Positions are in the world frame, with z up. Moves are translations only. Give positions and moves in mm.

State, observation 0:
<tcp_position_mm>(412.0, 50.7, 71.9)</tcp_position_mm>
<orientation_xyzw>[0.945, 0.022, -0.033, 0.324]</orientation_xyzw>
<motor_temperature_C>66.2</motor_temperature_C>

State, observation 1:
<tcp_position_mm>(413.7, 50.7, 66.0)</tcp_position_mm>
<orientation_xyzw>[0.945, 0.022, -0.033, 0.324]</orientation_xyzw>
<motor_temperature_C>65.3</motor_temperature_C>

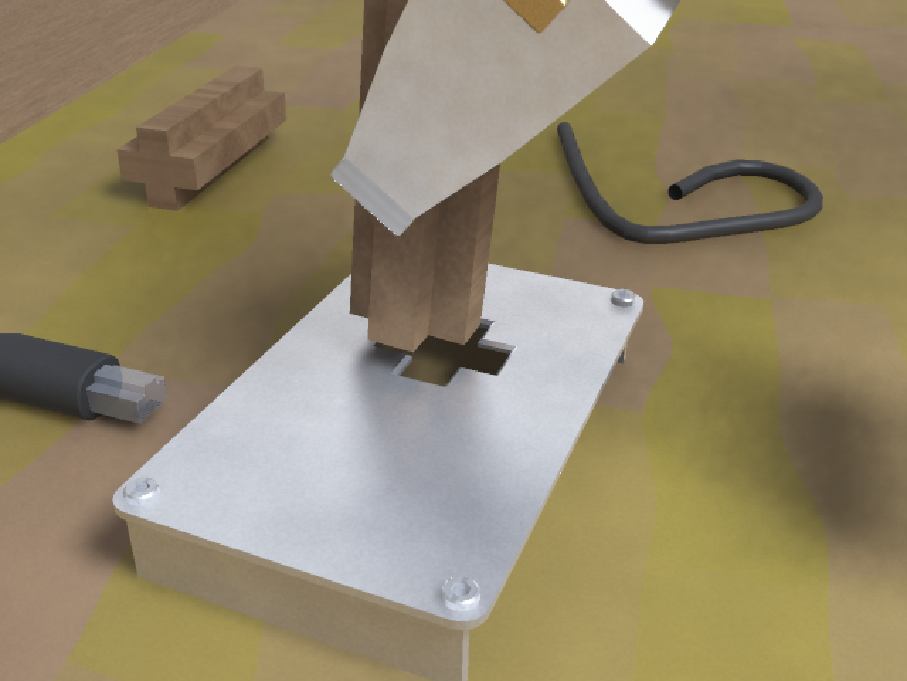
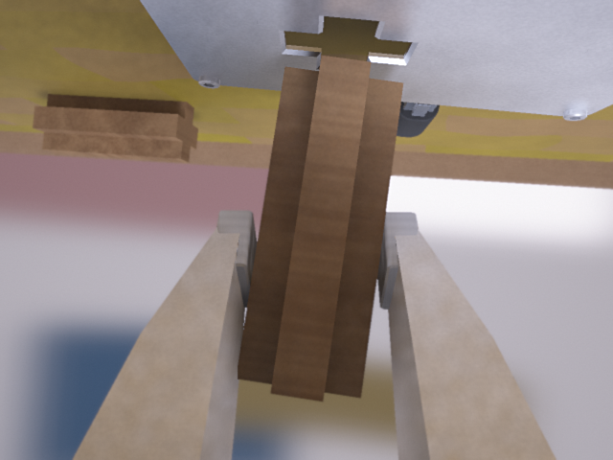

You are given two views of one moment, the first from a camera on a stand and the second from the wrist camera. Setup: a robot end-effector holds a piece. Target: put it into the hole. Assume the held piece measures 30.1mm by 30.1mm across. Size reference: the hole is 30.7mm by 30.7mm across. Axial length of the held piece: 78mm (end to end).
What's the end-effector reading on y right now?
50.7

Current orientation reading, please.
[0.945, 0.022, -0.033, 0.324]

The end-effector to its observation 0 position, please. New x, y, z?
(412.0, 50.7, 71.9)

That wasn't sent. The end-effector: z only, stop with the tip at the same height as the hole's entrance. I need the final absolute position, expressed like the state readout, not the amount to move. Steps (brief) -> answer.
Now at (413.7, 50.7, 66.0)
Move by (0.0, 0.0, -6.1)
x: 413.7 + 0.0 = 413.7
y: 50.7 + 0.0 = 50.7
z: 66.0 - 6.1 = 59.9
So: (413.7, 50.7, 59.9)
